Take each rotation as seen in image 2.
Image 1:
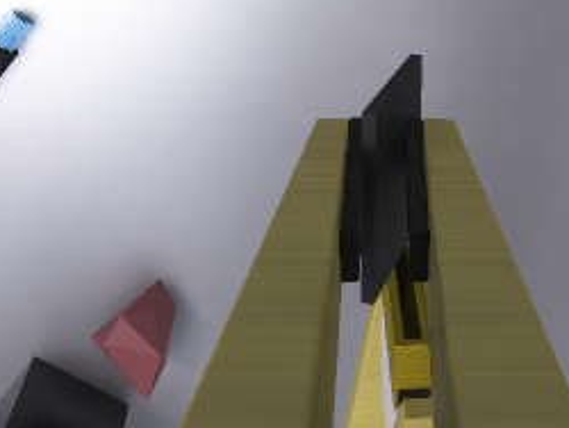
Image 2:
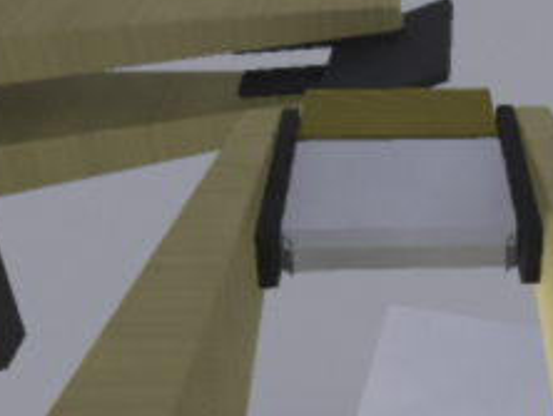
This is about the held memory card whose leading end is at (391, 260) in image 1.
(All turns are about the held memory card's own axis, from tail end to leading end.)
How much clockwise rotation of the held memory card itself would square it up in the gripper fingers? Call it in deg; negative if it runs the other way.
18

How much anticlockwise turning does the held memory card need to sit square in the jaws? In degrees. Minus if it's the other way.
-18
